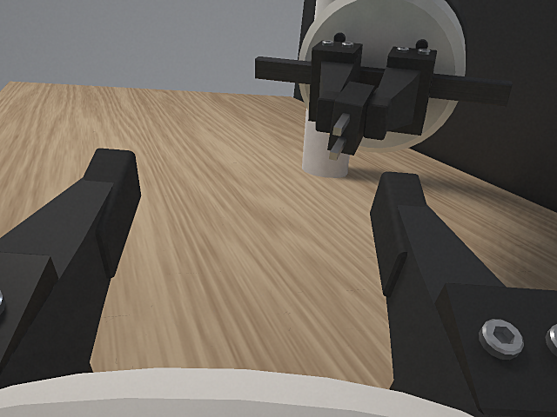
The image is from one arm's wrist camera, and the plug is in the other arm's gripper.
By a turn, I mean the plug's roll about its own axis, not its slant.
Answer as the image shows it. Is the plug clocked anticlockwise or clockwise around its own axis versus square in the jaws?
clockwise

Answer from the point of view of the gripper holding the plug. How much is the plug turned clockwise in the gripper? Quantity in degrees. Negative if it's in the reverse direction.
-4

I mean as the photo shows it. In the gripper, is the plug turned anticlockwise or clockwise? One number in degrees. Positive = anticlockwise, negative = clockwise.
-4
